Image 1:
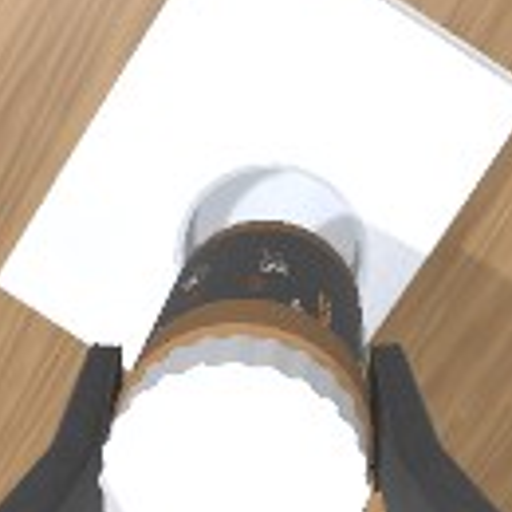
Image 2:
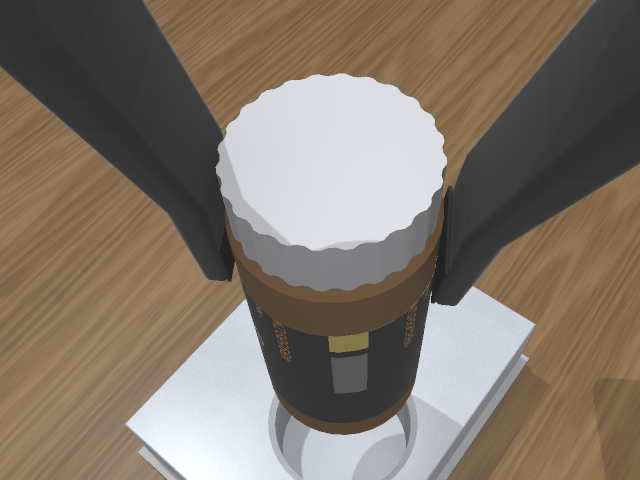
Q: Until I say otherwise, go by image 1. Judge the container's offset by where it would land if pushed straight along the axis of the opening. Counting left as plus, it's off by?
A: -1 mm
